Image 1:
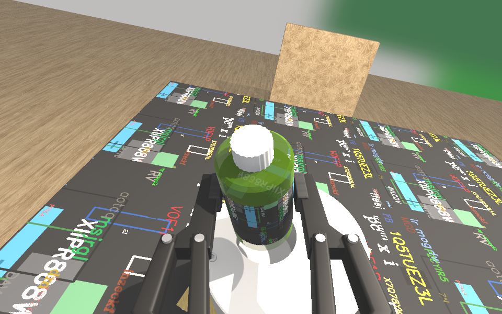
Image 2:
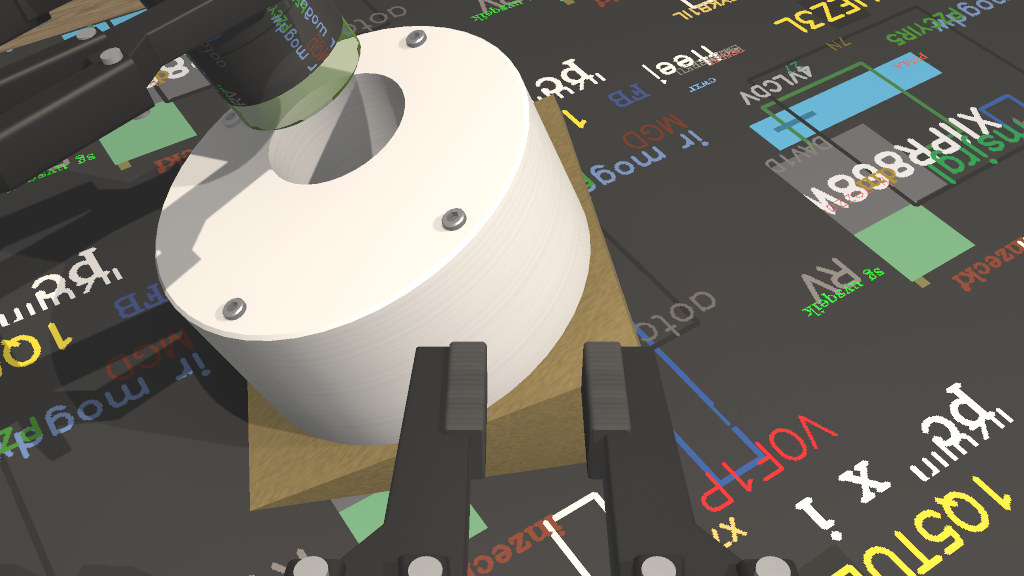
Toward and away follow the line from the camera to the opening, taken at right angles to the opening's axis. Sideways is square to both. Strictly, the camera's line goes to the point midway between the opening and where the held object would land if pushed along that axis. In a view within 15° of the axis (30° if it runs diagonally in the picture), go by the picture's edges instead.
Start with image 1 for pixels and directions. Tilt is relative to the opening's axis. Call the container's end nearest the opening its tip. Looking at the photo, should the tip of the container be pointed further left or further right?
It should be pointed further left.

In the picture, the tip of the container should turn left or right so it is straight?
left

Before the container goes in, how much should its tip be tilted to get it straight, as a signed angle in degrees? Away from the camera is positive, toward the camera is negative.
-3°

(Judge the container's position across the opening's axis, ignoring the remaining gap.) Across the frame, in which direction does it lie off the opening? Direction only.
left
